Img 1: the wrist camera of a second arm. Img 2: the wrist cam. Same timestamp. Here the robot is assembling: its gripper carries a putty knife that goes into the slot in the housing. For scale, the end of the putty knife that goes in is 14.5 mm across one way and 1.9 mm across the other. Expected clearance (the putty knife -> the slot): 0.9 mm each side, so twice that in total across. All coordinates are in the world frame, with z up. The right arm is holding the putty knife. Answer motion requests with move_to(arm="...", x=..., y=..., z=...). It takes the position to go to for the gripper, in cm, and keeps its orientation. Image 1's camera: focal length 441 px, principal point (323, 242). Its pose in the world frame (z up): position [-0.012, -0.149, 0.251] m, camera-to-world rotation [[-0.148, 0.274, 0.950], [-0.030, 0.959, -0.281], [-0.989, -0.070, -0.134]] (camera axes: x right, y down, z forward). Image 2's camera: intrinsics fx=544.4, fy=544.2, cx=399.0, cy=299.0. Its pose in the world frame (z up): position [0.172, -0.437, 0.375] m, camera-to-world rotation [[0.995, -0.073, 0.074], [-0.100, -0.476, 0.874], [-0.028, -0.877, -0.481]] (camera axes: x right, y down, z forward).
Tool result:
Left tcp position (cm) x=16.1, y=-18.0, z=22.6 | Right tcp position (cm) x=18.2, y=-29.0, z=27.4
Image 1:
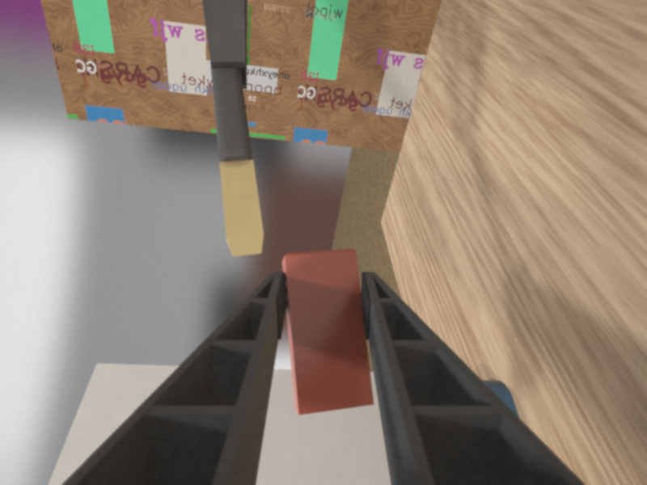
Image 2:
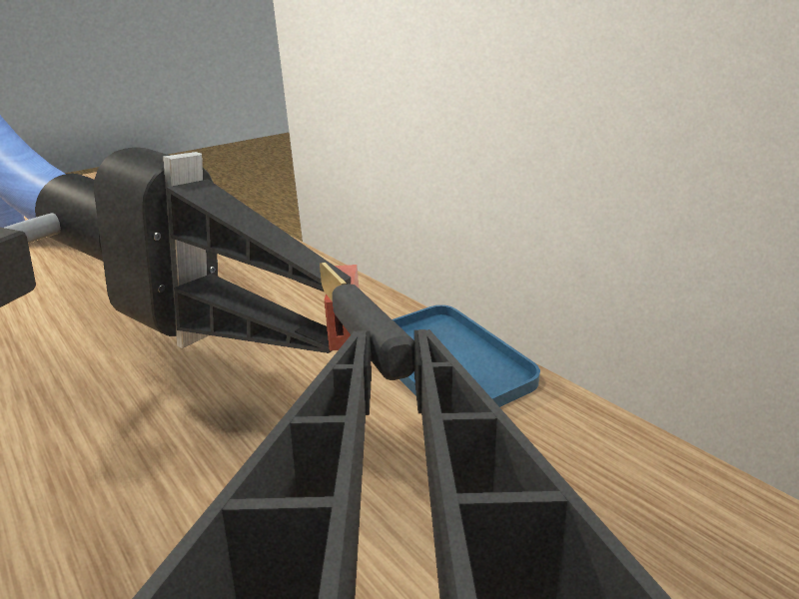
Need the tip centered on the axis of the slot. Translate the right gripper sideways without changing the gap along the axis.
move_to(arm="right", x=18.8, y=-29.4, z=24.8)
